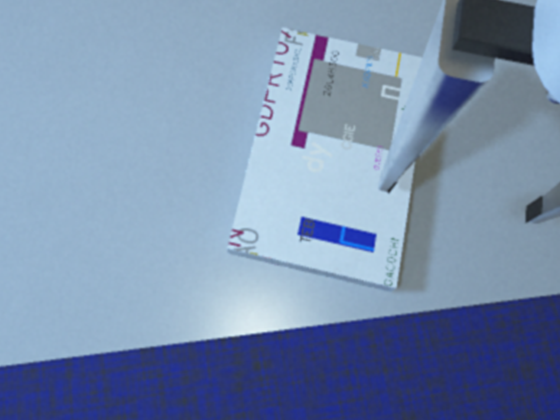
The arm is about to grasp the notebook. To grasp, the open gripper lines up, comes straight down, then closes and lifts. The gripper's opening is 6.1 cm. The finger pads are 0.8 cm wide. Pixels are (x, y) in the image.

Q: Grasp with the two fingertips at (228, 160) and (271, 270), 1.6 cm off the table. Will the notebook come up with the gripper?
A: No
